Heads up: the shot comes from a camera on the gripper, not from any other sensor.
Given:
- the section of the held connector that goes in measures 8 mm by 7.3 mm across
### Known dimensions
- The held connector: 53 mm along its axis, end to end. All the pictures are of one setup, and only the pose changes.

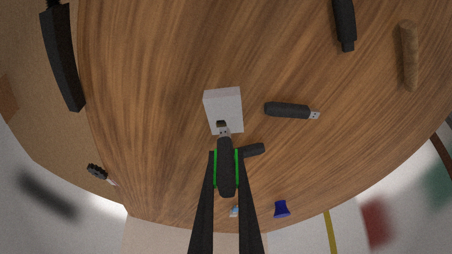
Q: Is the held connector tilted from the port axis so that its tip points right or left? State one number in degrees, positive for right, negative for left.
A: -2
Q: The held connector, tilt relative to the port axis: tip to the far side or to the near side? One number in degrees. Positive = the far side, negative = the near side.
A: 0

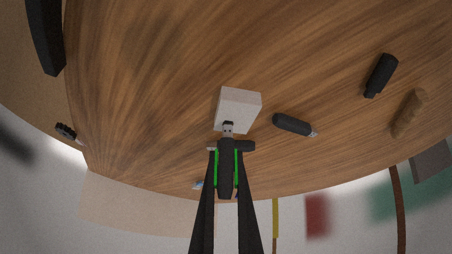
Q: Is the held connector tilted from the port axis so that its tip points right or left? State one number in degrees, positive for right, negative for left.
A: 0
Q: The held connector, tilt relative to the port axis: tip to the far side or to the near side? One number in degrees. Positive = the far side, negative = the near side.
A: 0

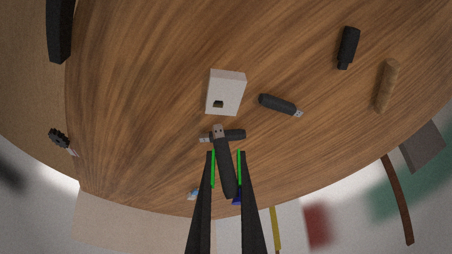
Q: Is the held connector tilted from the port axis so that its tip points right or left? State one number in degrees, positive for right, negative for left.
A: -9
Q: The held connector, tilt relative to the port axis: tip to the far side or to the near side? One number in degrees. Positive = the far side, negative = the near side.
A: -12

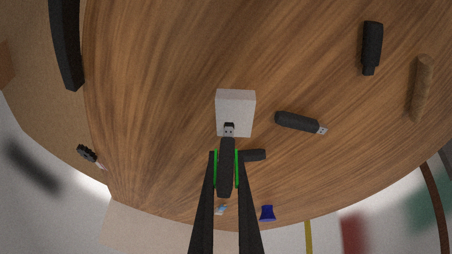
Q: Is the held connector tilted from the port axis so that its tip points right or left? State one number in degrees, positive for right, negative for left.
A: 0
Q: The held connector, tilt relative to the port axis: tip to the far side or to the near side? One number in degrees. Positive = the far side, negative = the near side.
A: 0

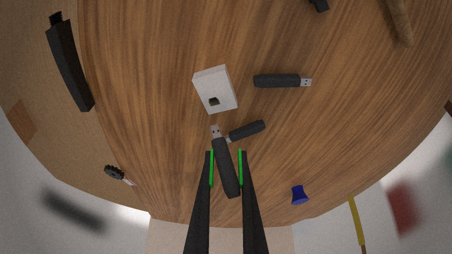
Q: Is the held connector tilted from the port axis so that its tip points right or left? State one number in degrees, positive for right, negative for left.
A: -17
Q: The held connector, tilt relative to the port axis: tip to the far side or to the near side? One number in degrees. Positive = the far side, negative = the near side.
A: -14
